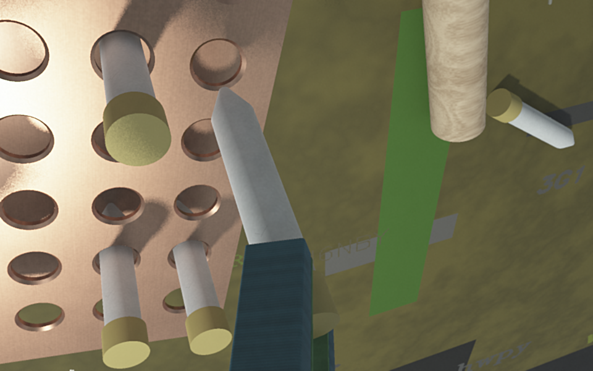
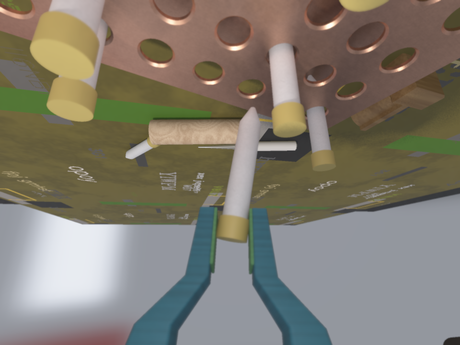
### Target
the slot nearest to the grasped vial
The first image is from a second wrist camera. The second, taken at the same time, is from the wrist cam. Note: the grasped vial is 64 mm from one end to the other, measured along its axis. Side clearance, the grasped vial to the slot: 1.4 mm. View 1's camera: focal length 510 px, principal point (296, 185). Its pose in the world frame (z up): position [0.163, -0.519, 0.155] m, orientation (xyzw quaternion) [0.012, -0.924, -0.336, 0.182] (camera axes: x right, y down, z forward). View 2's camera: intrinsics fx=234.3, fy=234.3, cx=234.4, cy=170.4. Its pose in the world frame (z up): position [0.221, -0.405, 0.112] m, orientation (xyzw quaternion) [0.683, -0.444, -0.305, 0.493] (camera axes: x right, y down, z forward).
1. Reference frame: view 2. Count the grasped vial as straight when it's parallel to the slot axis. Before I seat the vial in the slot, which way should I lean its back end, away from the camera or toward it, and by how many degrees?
Away from the camera, by 5 degrees.
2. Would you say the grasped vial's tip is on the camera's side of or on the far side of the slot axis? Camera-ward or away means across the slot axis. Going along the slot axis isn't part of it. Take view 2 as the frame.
Camera's side
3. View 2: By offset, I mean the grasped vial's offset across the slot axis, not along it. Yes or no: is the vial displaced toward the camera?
Yes
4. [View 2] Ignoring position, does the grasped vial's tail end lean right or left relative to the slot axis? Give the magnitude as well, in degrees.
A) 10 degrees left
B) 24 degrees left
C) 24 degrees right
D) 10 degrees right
A
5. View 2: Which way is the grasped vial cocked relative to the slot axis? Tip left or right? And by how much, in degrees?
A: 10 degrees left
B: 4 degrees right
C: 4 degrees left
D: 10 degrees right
D
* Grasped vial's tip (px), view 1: (224, 90)
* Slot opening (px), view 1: (218, 65)
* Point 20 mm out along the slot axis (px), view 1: (236, 103)
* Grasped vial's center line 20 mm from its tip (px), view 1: (244, 148)
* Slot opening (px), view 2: (251, 89)
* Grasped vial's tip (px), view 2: (252, 108)
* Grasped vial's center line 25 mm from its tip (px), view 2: (245, 152)
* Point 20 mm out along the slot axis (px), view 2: (252, 122)
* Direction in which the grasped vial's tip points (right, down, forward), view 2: [0.16, -0.91, 0.39]
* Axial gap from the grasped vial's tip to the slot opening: 0.013 m
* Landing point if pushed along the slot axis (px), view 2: (251, 87)
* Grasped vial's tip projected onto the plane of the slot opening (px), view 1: (213, 67)
